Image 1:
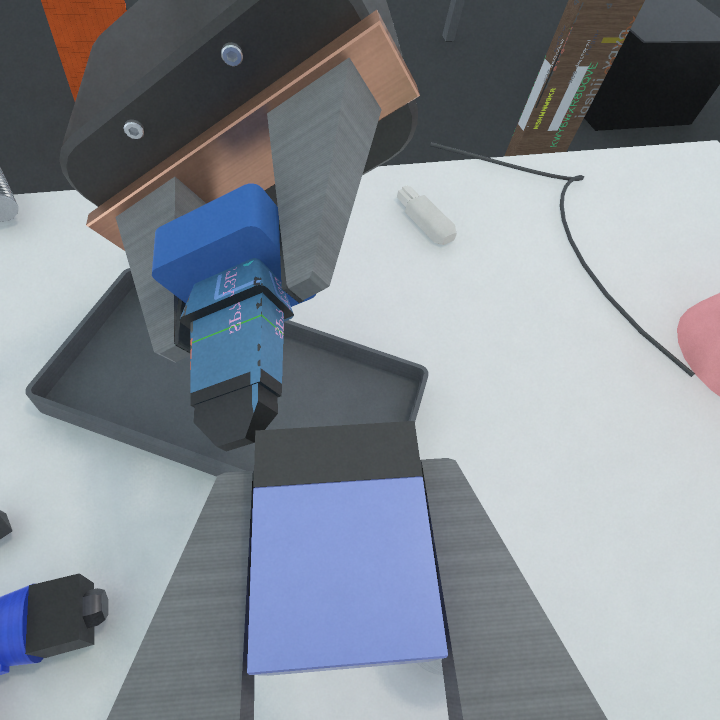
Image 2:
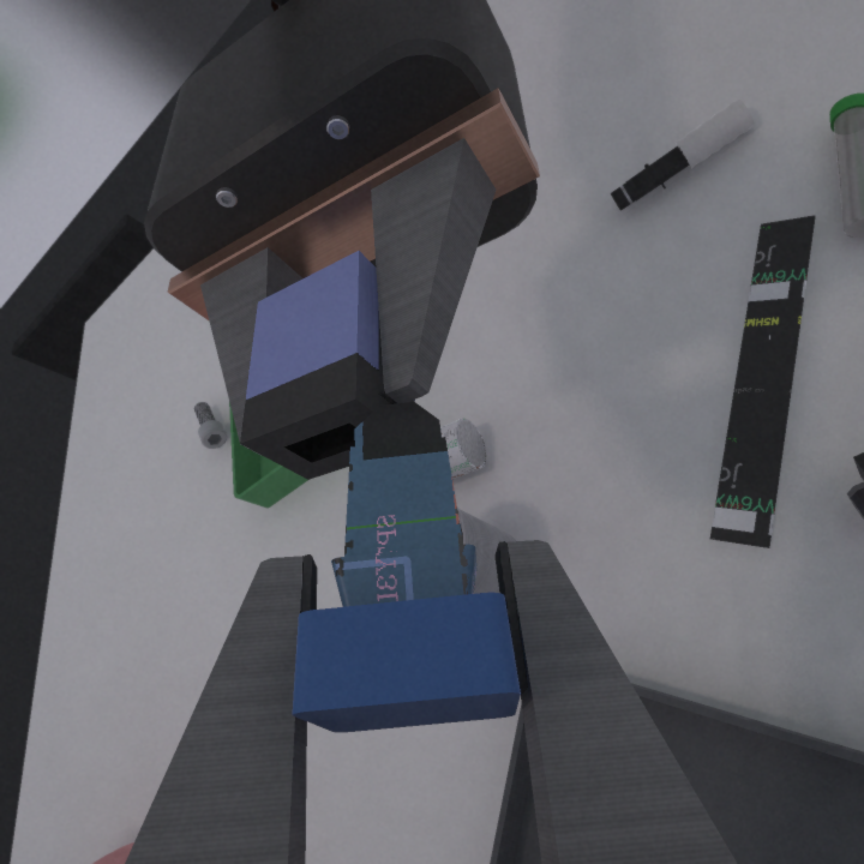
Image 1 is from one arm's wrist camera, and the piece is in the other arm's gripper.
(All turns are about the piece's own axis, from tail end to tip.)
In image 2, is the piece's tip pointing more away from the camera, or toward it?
Away
